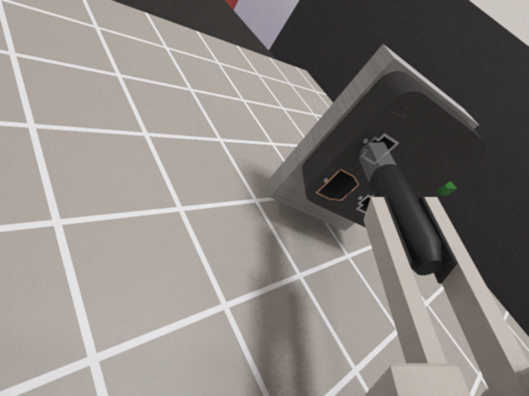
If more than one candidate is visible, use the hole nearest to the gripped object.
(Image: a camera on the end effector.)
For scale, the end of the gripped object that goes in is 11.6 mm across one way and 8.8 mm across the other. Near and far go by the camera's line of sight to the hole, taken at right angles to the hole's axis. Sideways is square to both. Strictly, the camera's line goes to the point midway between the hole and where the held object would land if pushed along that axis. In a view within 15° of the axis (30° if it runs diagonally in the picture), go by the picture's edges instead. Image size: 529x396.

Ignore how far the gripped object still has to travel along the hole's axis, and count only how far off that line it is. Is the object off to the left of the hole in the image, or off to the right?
It's off to the left.
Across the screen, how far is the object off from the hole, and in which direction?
3.2 mm to the left
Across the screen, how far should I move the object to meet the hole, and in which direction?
3.2 mm to the right
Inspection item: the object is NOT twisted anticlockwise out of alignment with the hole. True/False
False
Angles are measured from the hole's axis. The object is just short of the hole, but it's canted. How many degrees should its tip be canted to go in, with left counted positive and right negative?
-2°
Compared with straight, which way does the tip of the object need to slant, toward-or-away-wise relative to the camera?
Away from the camera
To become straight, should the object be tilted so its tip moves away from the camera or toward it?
It should be tilted so its tip moves away from the camera.
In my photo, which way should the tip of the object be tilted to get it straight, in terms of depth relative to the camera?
Away from the camera
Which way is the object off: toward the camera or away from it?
Toward the camera, 3.3 mm.
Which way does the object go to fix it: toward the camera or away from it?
Away from the camera, 3.3 mm.
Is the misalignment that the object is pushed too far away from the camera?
No
